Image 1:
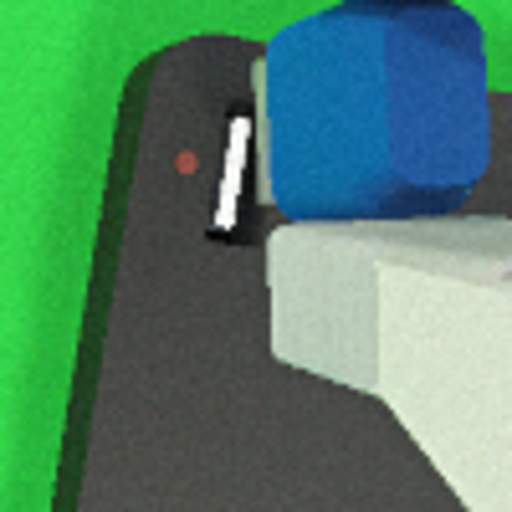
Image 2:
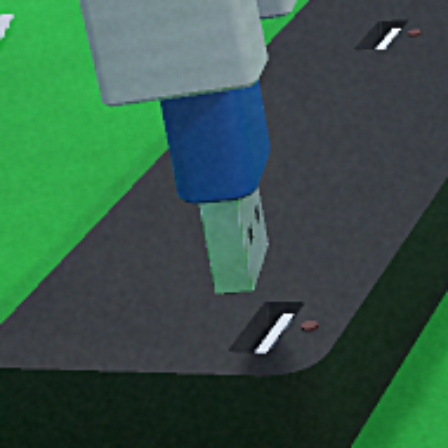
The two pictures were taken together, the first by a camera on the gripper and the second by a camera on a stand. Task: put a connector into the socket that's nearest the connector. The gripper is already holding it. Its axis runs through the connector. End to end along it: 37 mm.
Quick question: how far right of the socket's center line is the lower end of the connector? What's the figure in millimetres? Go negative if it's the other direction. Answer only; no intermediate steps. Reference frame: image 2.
-2

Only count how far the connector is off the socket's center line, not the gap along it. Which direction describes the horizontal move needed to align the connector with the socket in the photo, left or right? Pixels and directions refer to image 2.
Right

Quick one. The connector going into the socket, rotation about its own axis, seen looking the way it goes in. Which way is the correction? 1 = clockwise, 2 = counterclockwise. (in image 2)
1

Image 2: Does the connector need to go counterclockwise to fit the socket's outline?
No

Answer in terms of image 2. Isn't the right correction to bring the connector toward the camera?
No
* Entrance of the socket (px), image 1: (245, 174)
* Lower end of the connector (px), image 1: (281, 133)
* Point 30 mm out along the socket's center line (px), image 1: (349, 165)
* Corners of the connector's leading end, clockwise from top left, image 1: (252, 61), (304, 60), (310, 204), (258, 206)
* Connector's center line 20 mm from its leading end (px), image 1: (355, 115)
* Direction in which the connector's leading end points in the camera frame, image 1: [-0.29, 0.07, 0.96]
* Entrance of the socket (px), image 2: (266, 326)
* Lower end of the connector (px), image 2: (242, 269)
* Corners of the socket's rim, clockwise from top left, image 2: (264, 301), (305, 302), (268, 352), (226, 351)
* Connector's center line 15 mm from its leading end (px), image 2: (221, 151)
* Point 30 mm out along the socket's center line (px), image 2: (225, 89)
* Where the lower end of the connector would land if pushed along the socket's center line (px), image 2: (255, 339)
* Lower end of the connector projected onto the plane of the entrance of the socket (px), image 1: (254, 137)
